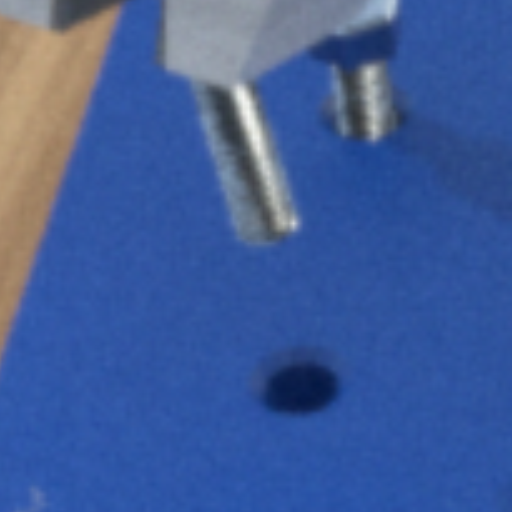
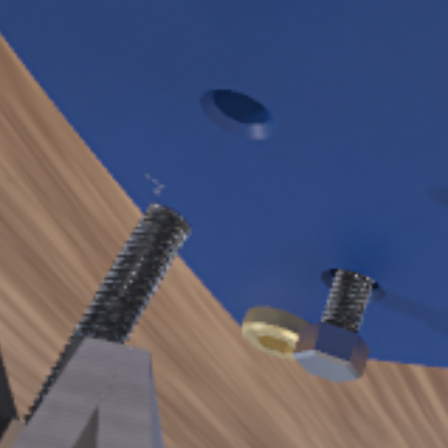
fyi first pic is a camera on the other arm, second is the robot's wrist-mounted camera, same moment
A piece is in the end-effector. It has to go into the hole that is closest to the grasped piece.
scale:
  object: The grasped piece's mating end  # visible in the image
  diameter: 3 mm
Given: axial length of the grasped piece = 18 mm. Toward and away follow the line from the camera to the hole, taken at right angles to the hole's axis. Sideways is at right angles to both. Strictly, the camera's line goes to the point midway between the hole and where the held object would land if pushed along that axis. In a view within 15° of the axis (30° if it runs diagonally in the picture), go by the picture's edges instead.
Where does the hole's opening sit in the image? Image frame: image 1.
(299, 379)

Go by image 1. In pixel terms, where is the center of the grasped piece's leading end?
(268, 228)

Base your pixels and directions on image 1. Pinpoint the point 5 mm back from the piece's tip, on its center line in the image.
(242, 143)

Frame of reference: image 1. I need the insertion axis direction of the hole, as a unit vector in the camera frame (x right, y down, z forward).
[0.12, 0.80, 0.59]

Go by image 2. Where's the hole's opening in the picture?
(237, 114)

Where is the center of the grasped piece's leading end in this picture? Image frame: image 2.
(170, 217)

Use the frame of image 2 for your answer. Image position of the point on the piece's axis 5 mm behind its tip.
(128, 287)

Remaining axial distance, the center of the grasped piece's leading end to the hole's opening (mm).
8.5 mm

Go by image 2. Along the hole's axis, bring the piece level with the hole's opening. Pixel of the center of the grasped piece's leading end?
(220, 102)

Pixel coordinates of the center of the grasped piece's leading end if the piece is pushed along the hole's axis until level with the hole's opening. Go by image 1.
(290, 363)

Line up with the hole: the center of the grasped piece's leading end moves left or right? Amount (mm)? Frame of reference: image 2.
1.3 mm right

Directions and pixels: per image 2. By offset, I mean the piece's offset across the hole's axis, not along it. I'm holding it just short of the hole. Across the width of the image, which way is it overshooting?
To the left.

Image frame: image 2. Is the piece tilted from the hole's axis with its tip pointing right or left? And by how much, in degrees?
7° right

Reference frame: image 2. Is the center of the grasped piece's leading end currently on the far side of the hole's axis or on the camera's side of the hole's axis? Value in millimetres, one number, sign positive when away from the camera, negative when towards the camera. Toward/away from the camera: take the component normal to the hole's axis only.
-0.5

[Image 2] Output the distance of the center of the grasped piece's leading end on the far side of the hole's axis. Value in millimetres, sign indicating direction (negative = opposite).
-0.5
